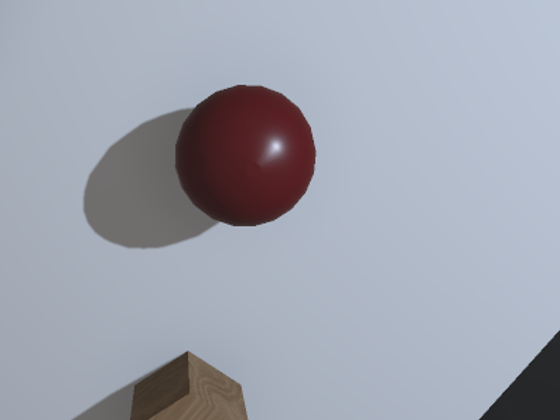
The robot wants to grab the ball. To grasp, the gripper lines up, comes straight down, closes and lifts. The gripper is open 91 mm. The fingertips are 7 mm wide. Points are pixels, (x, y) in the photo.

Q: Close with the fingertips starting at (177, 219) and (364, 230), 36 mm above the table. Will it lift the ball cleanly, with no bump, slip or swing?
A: No.
